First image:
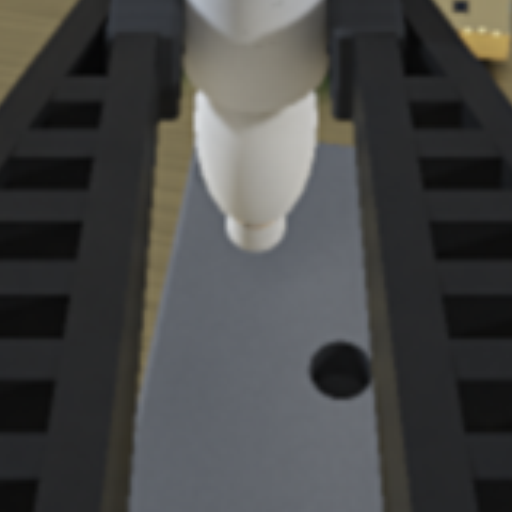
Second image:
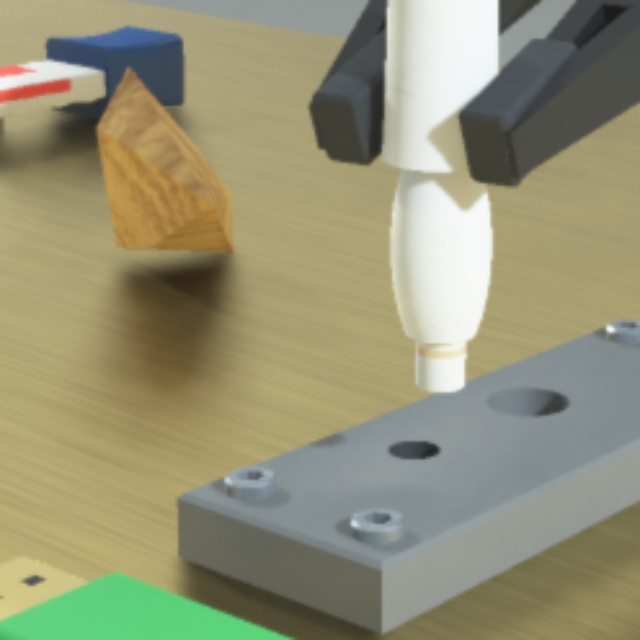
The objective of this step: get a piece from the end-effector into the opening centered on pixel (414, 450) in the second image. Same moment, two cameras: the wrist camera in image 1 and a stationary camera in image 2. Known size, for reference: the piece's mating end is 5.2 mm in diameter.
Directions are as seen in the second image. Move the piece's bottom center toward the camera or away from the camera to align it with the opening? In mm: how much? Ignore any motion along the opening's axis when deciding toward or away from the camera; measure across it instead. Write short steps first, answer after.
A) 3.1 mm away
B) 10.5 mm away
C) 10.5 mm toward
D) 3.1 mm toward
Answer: The second image: bottom at (440, 384), opening at (414, 450)
The first image: bottom at (255, 228), opening at (341, 370)
Let g be the gap along the axis, d the offset away from the second image's camera, and s the offset to the right in the second image
s ≈ 2.8 mm
In the second image it looks 6.9 mm out along the axis: 0.93 g + 0.36 d = 6.9
In the first image it looks 11.7 mm out along the axis: 0.51 g - 0.69 d - 0.51 s = 11.7
Solving: g = 11.5 mm, d = -10.5 mm
Answer: B
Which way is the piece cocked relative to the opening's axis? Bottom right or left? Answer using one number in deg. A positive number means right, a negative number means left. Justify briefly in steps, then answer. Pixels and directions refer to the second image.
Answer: Bottom at (440, 384)
30 mm back along its center line: (442, 109)
If it were straight, that would be at (442, 109)
The difference has a component of 0.0 px left
At about 9.72 px/mm, that's 0.0 / 9.72 = 0.0 mm
Its tail end leans asin(0.0 / 30) = 0° that way
Answer: 0
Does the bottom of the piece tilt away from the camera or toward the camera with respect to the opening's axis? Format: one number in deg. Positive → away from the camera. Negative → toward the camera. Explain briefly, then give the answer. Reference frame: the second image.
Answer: If it were straight, the piece would be seen about 71° from end-on
It's seen about 71° from end-on
Its tail end leans 71 - 71 = 0°
Answer: 0
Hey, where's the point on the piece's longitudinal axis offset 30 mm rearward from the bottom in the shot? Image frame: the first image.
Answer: (255, 12)
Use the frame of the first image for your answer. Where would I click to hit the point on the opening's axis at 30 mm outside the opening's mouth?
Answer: (351, 173)
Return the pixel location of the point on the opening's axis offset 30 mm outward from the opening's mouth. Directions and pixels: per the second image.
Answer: (415, 192)
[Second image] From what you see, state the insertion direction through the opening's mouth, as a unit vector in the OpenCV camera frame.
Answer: [-0.02, 0.97, 0.24]
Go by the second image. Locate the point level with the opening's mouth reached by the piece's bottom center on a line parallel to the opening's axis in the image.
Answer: (439, 485)
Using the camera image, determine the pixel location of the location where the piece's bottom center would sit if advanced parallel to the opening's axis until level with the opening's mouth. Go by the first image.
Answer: (255, 298)
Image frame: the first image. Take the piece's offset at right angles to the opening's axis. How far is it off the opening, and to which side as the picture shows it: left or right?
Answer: 8.2 mm to the left
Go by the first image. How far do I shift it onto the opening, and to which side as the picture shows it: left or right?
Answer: 8.2 mm to the right
